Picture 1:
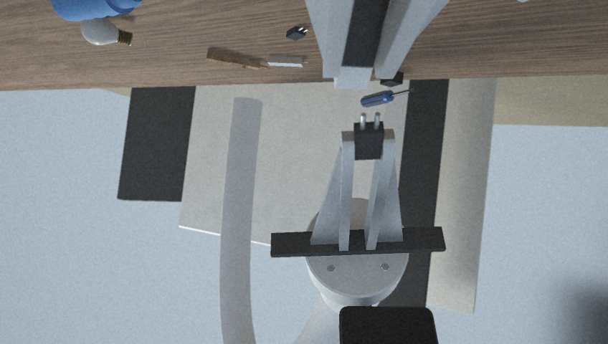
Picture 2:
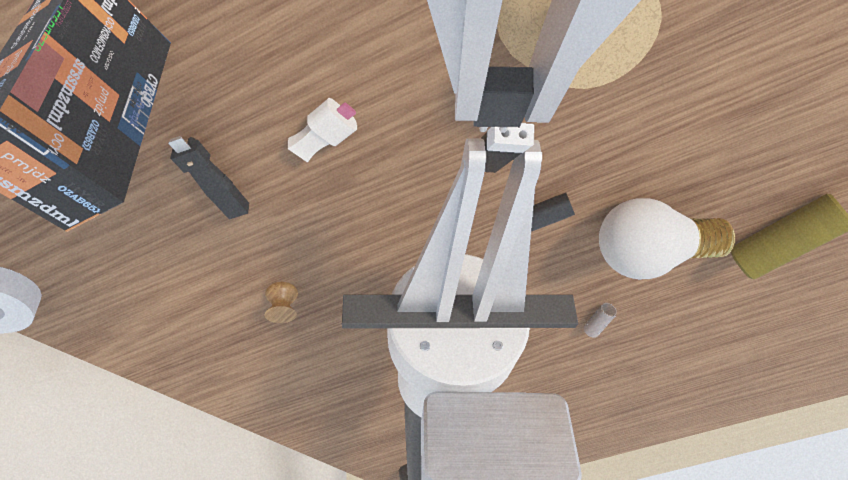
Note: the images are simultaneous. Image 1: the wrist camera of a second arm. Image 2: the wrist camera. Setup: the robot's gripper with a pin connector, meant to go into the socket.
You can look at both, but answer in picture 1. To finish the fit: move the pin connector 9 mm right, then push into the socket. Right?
No. That move goes the wrong way. Tilt the pin connector's rear end 6° left and 9° to the near side, pivoting on its tip. Move the pin connector 9 mm left. Then slide it straight in.

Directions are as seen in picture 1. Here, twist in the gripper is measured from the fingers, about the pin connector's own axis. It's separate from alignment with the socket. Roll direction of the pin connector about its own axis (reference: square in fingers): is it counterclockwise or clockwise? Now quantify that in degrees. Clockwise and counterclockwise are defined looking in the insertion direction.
0°

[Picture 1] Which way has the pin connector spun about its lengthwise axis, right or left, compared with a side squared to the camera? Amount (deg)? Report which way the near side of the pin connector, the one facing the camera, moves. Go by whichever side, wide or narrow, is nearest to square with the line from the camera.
right, 11°
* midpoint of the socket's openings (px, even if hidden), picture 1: [350, 83]
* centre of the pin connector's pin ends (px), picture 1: [370, 114]
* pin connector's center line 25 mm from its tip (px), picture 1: [366, 152]
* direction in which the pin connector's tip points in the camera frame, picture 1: [-0.07, -0.51, -0.86]
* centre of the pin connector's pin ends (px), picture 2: [492, 128]
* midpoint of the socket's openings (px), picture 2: [514, 133]
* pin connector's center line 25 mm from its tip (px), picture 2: [506, 82]
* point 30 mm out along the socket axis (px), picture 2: [553, 98]
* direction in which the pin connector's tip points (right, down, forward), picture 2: [0.01, 0.19, 0.98]
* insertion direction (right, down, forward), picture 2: [-0.13, 0.07, 0.99]
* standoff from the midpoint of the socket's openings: 12 mm
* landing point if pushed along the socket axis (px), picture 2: [482, 140]
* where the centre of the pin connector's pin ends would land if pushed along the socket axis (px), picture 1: [377, 89]
